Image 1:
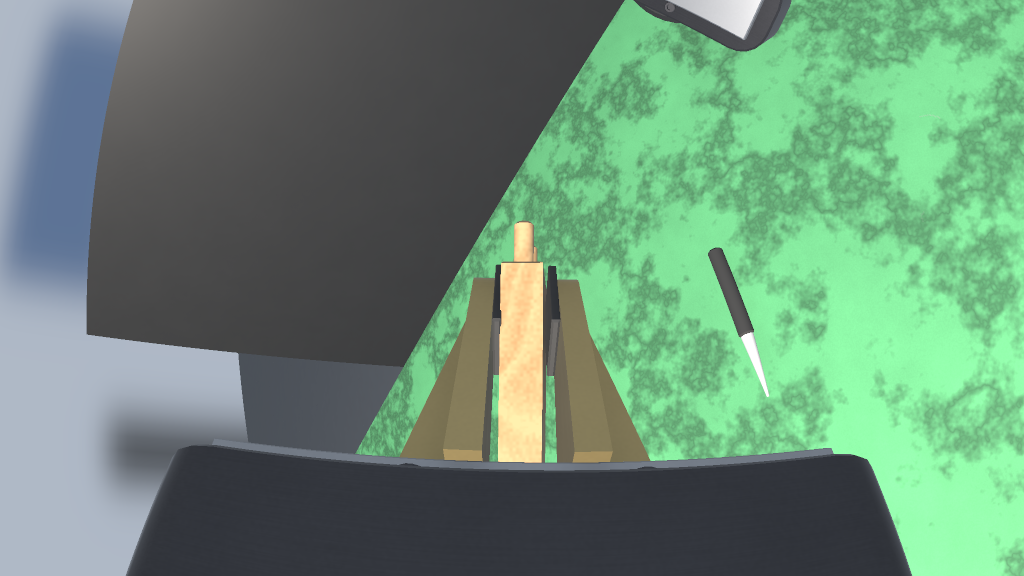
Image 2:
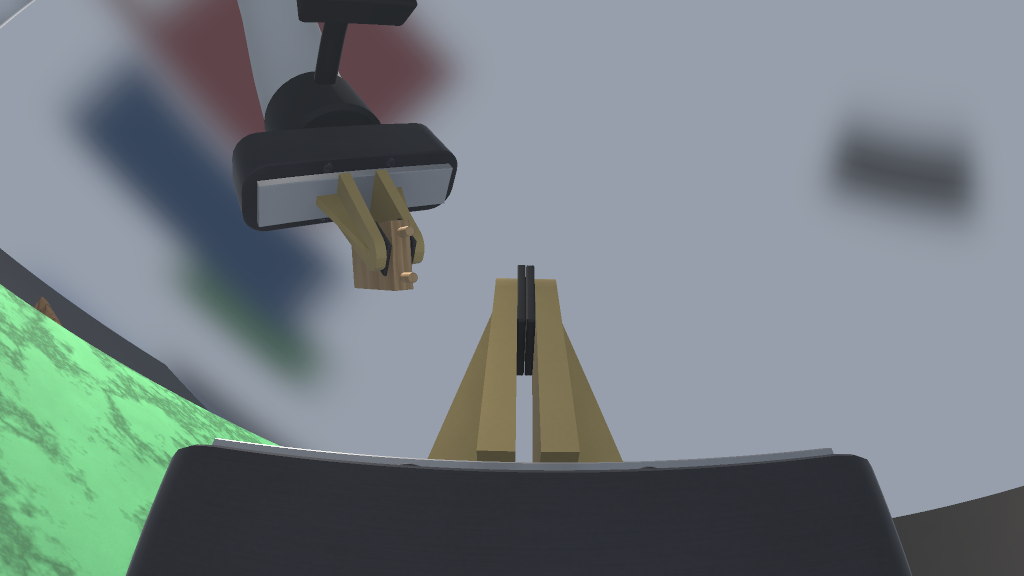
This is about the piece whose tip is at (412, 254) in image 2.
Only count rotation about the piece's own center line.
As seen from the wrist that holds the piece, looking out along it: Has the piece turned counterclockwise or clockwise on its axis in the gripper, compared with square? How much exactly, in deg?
5 degrees counterclockwise
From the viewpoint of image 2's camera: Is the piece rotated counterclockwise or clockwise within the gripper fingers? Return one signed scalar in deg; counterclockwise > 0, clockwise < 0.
-5
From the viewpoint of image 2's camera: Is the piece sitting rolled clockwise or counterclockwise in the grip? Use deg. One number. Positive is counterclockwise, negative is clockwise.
-5
